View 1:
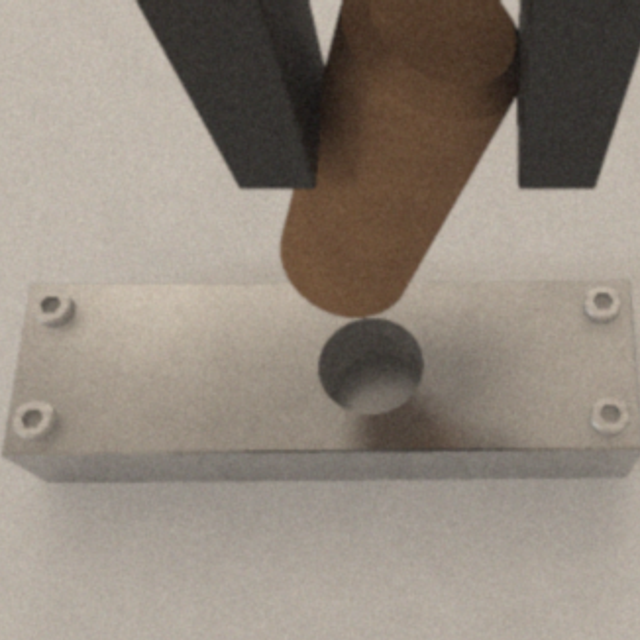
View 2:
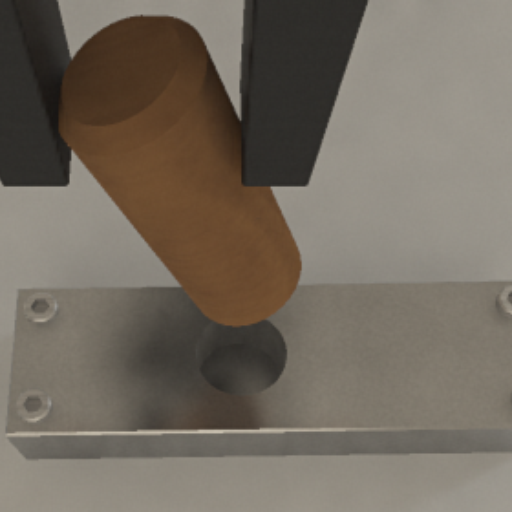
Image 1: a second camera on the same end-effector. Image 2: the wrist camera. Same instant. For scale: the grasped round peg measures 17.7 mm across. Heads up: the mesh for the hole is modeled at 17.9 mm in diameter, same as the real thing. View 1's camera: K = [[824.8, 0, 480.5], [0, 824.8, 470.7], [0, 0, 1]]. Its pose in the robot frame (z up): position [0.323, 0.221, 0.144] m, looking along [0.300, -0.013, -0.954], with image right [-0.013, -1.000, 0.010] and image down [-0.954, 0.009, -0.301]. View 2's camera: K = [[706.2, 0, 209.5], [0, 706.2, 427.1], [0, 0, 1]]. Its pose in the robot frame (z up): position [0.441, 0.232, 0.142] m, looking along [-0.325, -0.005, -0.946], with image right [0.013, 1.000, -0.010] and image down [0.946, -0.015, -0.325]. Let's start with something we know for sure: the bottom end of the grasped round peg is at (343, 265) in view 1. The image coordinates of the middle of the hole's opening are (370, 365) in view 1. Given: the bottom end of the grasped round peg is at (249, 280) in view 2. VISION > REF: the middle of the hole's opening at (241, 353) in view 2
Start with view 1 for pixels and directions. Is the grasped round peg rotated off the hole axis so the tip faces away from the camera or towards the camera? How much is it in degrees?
Away, 6°
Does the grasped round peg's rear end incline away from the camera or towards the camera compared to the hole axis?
Towards
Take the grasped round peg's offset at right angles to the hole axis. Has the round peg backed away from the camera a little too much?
Yes
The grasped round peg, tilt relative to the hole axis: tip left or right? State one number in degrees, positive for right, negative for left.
-19
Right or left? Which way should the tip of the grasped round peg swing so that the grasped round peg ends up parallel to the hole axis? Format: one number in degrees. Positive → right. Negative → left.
19
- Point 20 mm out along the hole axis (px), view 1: (354, 307)
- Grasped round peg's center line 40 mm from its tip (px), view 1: (432, 48)
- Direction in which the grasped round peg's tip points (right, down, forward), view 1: [-0.35, 0.28, 0.89]
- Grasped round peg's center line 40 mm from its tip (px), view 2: (134, 94)
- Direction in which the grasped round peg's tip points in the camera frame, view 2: [0.35, 0.31, 0.88]
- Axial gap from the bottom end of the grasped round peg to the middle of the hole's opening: 29.4 mm
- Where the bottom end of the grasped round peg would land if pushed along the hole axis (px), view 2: (242, 358)
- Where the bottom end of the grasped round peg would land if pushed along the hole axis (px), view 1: (369, 358)
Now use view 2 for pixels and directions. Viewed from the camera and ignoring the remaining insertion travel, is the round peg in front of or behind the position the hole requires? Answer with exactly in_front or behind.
in_front
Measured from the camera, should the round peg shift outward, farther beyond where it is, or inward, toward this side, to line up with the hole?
Outward
